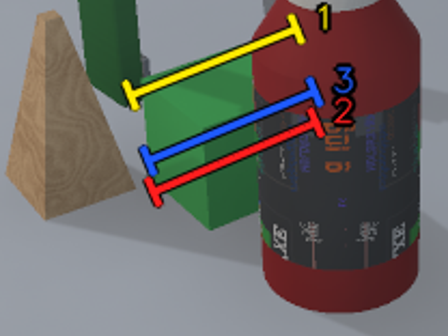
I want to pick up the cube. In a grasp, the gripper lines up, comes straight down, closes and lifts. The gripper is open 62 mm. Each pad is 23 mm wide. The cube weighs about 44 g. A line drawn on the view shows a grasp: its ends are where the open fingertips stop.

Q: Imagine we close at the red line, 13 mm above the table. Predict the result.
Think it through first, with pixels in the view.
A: Open fingertips: [153, 191] and [315, 122]
Way in: clear.
The fingers overlap it by 23 mm from their tips.
Width at the pads: 37 mm
Once gripped, the pads press on it head-on.
Weight: about 44 g
Center of mass: [225, 135], 6 mm horizontally from the middle of where it's gripped
The pads can hold that.
Answer: It's held firmly, and lifts cleanly.
